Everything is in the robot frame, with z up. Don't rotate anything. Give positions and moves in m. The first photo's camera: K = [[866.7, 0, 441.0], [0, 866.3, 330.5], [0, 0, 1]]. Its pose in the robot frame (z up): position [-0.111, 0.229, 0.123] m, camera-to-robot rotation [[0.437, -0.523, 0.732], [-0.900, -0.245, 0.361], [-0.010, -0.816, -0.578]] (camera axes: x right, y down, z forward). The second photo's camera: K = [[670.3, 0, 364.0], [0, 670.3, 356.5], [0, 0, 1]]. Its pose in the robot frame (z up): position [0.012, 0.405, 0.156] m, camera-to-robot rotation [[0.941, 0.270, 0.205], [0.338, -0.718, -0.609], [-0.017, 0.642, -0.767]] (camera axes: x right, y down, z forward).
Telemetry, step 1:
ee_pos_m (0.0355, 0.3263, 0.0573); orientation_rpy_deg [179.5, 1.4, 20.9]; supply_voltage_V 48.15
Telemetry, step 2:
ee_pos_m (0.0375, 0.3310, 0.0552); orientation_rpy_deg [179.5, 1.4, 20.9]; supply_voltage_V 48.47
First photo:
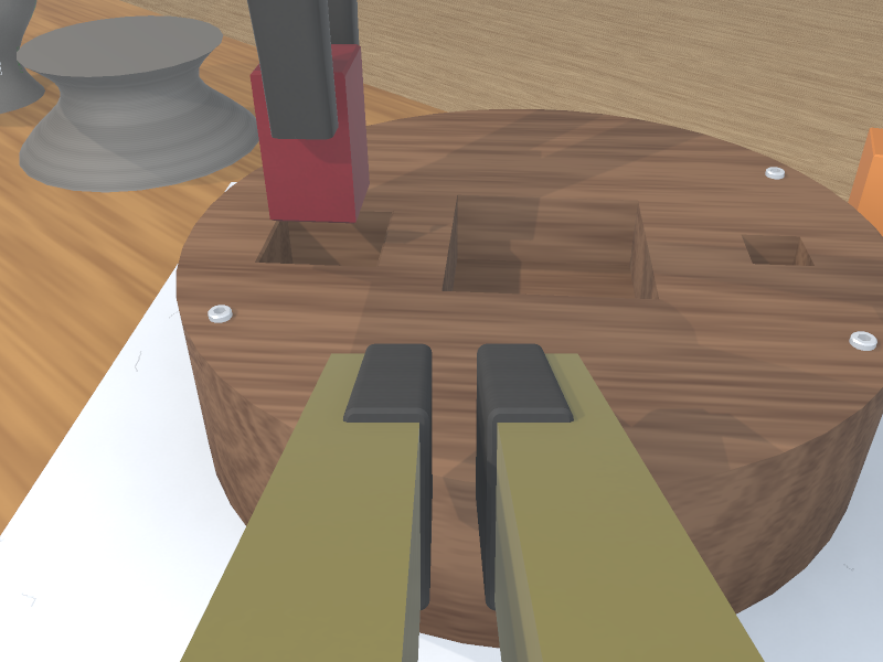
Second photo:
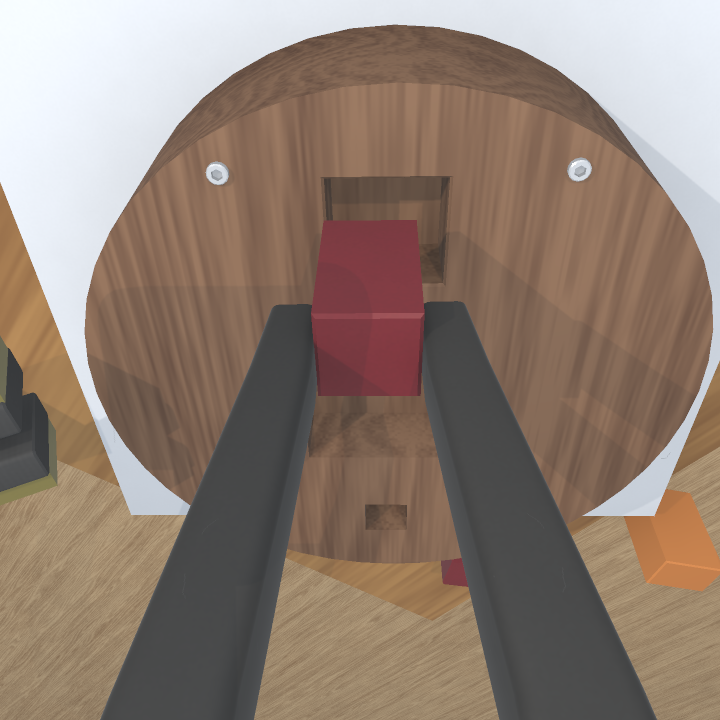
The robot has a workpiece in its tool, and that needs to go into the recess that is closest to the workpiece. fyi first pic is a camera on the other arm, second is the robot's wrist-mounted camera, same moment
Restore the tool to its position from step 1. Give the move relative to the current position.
(-0.0020, -0.0047, 0.0021)
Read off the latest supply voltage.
48.47 V
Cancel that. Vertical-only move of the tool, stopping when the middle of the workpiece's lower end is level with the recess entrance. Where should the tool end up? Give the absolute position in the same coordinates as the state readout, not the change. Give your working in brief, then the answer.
Now at (0.0375, 0.3310, 0.0552)
Move by (0.0000, 0.0000, -0.0099)
x: 0.0375 + 0.0000 = 0.0375
y: 0.3310 + 0.0000 = 0.3310
z: 0.0552 - 0.0099 = 0.0453
Answer: (0.0375, 0.3310, 0.0453)
